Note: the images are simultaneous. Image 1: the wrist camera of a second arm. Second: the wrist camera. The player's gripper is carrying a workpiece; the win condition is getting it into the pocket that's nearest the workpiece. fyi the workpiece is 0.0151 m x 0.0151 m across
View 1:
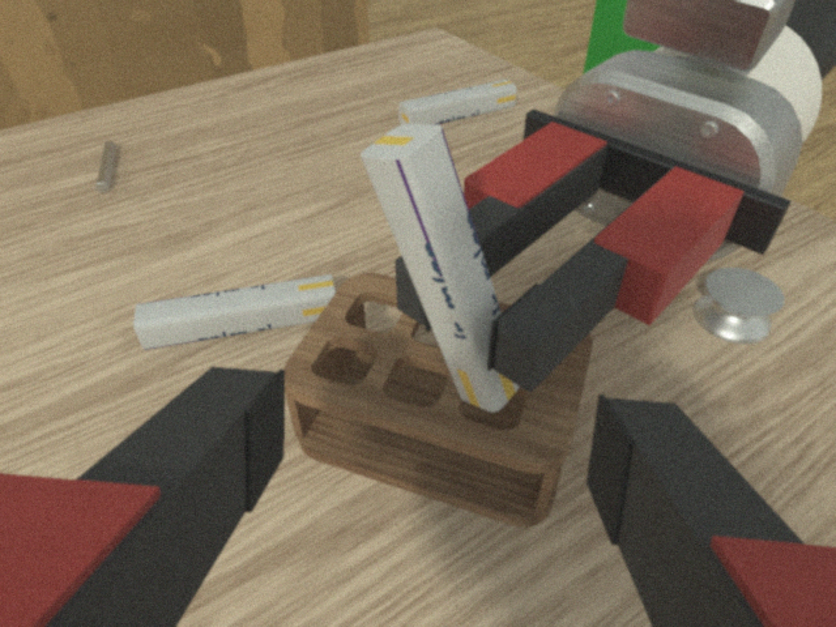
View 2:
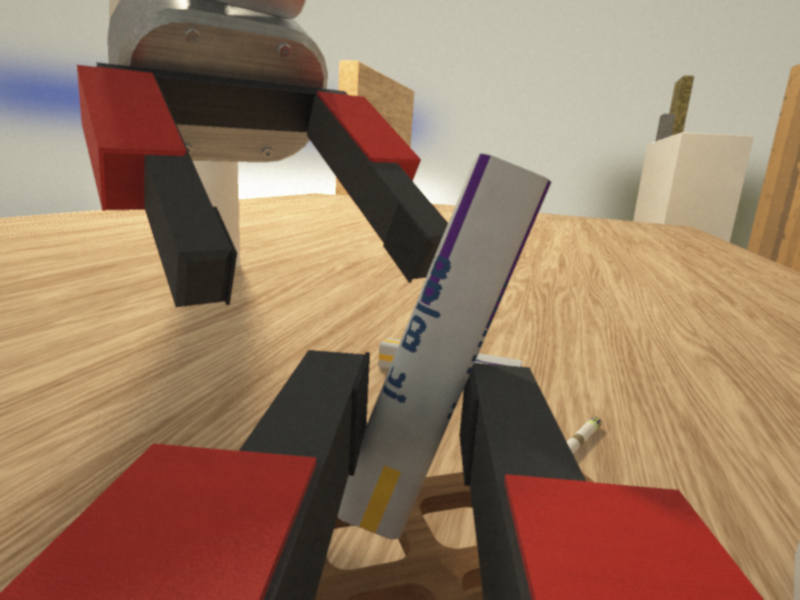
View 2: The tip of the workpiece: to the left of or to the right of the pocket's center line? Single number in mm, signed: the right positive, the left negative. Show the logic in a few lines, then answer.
Tip at (369, 511), pocket at (363, 534)
Gap along the axis ≈ 5.8 mm
Pushed straight in, it lands at (368, 533)
Its miss has a component of 4.3 px to the right
Scale that way ≈ 4.48 px/mm
Offset = 4.3 / 4.48 = 1.0 mm
=> 1.0
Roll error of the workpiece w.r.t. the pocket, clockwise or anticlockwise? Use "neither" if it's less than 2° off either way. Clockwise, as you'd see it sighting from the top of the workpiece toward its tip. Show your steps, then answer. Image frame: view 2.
Across its tip, its midline runs from (337, 498) to (401, 523)
Matched to the pocket, that would run from (337, 506) to (399, 516)
So it's rolled about 22° clockwise
=> Clockwise
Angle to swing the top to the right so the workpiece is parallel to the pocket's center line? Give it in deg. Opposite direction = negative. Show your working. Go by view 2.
Tip at (369, 511)
50 mm back along its center line: (456, 303)
If it were straight, that would be at (382, 292)
The difference has a component of 76.5 px to the right
At about 4.93 px/mm, that's 76.5 / 4.93 = 15.5 mm
Its top leans asin(15.5 / 50) = 18° that way, so its tip points to the left
=> -18
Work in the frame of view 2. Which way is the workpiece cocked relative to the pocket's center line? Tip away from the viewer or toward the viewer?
Toward
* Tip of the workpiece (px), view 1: (491, 388)
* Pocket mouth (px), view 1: (493, 401)
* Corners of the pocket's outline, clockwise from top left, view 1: (472, 372), (530, 387), (516, 434), (454, 416)
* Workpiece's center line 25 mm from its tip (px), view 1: (468, 325)
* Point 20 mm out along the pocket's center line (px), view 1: (499, 356)
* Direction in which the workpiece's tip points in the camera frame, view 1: [0.32, 0.75, 0.57]
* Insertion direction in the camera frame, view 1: [0.00, 0.73, 0.68]
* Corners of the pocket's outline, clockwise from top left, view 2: (315, 514), (390, 502), (416, 556), (331, 573)
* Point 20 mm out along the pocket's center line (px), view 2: (368, 455)
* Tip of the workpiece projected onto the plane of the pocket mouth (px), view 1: (489, 401)
